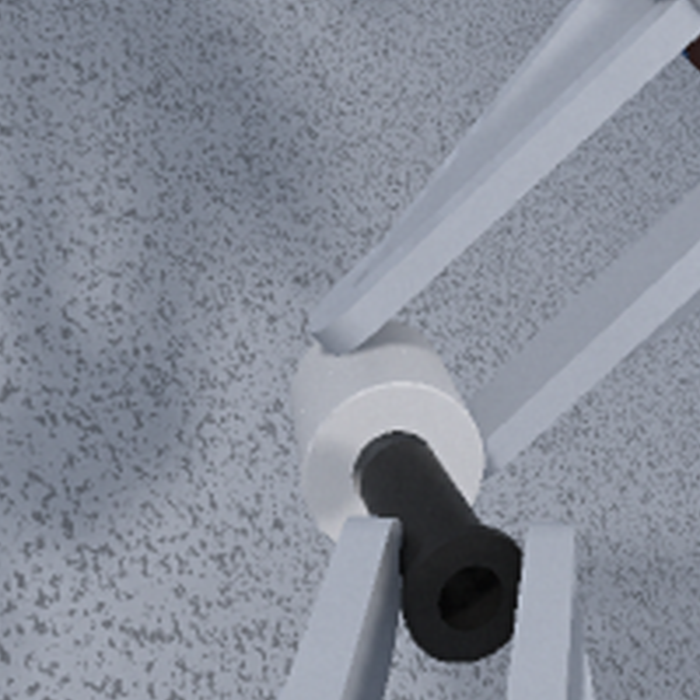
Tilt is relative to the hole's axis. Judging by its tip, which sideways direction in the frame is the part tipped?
Left
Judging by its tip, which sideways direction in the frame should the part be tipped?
Right
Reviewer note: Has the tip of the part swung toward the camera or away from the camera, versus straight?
The tip has swung 2° toward the camera.
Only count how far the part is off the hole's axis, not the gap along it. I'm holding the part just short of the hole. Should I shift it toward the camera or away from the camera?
I should shift it away from the camera.
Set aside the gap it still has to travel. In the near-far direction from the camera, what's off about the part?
It's too near the camera.
